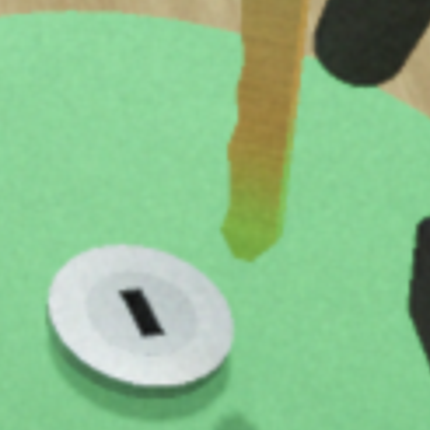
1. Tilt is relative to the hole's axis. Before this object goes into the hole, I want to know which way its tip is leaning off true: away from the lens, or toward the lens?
Toward the lens
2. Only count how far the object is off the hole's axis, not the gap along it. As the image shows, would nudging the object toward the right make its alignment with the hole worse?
Yes
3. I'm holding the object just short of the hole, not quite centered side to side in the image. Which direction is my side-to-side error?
Rightward.
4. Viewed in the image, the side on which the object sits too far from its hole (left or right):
Right
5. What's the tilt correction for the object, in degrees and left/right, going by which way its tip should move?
12° left
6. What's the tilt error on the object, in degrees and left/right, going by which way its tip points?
12° right
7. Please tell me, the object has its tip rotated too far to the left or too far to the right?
Too far to the right.
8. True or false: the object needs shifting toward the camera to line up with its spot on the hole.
True
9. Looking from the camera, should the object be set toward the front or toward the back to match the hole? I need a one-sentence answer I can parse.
It should be set toward the front.
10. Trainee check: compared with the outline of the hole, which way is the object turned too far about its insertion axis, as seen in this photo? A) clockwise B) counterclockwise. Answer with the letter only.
B
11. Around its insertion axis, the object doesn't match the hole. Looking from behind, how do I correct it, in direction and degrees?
Clockwise by 40°
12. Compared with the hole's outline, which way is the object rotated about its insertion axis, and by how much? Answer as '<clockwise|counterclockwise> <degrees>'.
counterclockwise 40
